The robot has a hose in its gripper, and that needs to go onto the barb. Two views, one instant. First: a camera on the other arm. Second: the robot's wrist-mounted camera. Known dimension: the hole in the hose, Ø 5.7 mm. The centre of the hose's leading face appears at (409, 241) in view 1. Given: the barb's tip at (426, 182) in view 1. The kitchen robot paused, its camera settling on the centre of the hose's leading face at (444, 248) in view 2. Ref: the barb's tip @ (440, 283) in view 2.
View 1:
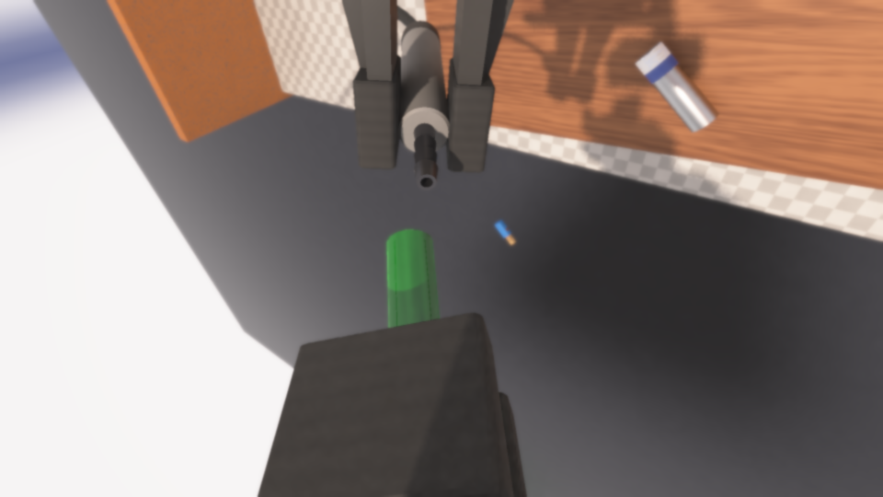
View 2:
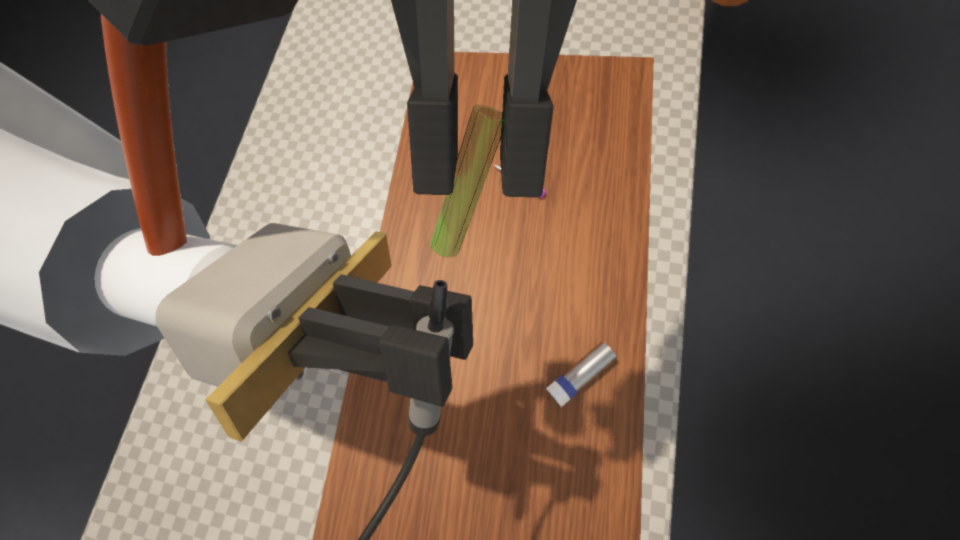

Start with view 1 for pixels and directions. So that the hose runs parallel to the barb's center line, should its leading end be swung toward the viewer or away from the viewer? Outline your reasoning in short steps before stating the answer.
If it were straight, the hose would be seen about 47° from end-on
It's seen about 56° from end-on
Its tail end leans 56 - 47 = 9° away from the viewer, so its leading end points toward the viewer
Answer: Away

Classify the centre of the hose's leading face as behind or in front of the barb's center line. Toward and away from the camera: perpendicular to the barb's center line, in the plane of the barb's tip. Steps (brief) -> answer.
View 1: leading end at (409, 241), barb at (426, 182)
View 2: leading end at (444, 248), barb at (440, 283)
Let g be the gap along the axis, d the offset away from view 1's camera, and s the offset to the right in view 1
s ≈ -3.5 mm
In view 1 it looks 10.6 mm out along the axis: 0.62 g + 0.78 d + 0.03 s = 10.6
In view 2 it looks 10.0 mm out along the axis: 0.77 g - 0.18 d + 0.61 s = 10.0
Solving: g = 16.0 mm, d = 1.0 mm
Answer: Behind

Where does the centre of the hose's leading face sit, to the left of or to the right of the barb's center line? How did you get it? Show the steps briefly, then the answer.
Leading end at (409, 241), barb at (426, 182)
Gap along the axis ≈ 16.0 mm
Pushed straight on, it lands at (409, 186)
Its miss has a component of 16.9 px to the left
Scale that way ≈ 4.78 px/mm
Offset = 16.9 / 4.78 = 3.5 mm
Answer: Left

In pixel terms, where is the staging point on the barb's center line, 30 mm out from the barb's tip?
(431, 301)

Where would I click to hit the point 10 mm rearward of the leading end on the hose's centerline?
(412, 290)

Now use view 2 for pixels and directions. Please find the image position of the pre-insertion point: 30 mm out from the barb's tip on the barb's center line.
(451, 198)

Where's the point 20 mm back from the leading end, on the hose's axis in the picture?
(465, 187)

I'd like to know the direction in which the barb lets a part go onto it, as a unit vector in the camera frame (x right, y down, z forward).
[-0.14, 0.79, 0.60]

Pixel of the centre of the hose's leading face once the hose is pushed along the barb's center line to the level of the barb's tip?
(439, 291)
